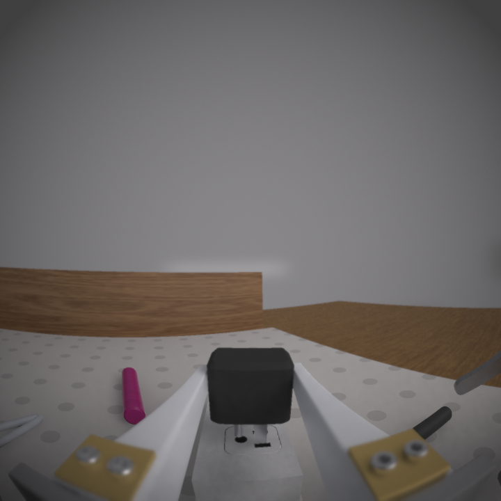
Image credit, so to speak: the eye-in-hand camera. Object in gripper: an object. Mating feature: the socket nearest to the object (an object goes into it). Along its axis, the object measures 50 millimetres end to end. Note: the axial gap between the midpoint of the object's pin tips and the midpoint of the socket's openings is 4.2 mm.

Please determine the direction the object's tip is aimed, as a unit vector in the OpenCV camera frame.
[0.00, 1.00, -0.04]

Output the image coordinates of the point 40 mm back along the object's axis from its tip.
x=250, y=373

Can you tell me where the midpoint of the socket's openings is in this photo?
x=251, y=438

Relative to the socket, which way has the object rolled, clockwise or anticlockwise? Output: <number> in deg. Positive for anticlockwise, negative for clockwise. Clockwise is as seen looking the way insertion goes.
-3

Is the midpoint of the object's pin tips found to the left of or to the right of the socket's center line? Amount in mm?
left, 1.0 mm

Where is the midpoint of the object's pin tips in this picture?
x=250, y=435

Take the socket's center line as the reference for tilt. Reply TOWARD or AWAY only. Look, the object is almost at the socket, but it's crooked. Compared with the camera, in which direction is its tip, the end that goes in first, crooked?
AWAY
